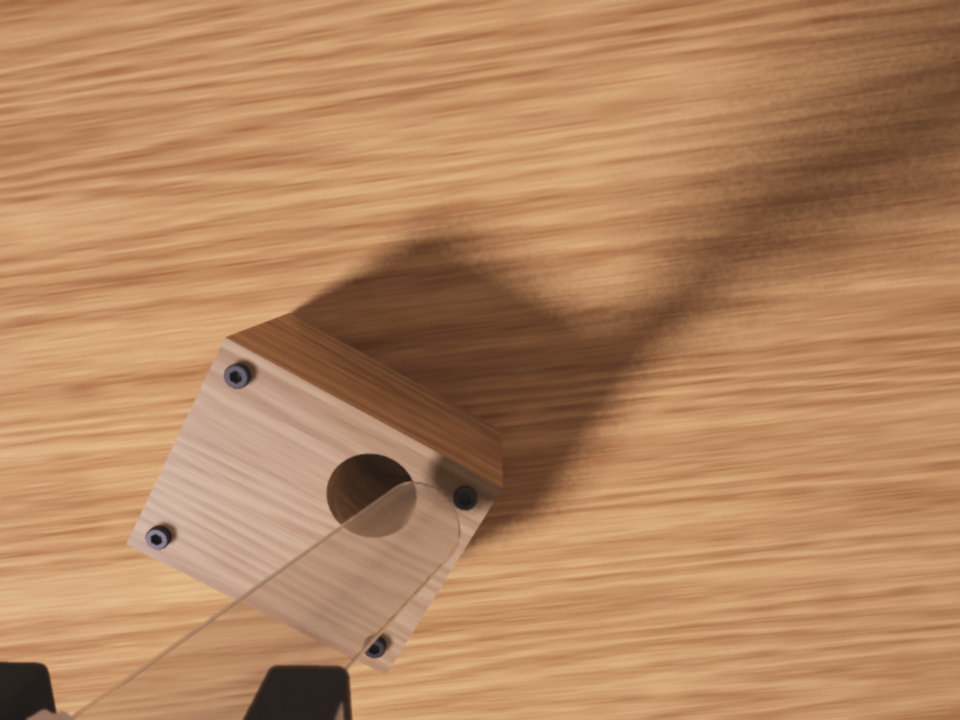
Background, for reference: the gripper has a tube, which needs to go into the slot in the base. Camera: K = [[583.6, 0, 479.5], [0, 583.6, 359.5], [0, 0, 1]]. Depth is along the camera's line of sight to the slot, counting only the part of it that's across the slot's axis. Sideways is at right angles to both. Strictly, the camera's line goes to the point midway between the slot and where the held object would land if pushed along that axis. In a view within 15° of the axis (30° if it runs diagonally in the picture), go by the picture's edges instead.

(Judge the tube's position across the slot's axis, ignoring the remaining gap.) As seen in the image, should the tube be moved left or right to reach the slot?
Left

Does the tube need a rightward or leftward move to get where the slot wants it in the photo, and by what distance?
Leftward, 11.0 mm

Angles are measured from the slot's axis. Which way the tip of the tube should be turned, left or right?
It should be turned to the left.
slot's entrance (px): (371, 496)
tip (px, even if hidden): (422, 521)
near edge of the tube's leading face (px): (433, 488)
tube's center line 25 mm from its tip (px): (340, 593)
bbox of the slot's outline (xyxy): [326, 453, 416, 537]
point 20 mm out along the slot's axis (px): (346, 548)

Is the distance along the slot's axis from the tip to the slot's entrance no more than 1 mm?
no
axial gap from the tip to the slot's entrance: 9.3 mm
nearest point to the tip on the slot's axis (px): (361, 518)
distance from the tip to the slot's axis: 11.5 mm
